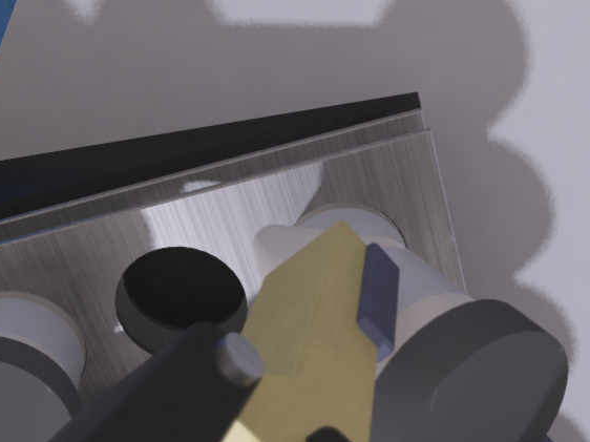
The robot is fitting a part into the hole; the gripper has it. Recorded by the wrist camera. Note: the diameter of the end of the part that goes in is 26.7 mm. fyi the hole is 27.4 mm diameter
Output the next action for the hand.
Tilt the part's back end 32 degrees left and 5 degrees closer to the camera, pivoting on its tip. Shift the part 15.1 mm left and 30.9 mm farther from the camera. Then guide it straight in.
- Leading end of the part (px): (268, 241)
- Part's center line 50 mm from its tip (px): (454, 403)
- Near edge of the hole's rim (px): (185, 246)
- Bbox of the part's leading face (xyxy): [252, 224, 285, 259]
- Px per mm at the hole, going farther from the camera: 4.2
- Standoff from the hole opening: 32.9 mm
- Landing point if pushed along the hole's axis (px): (268, 175)
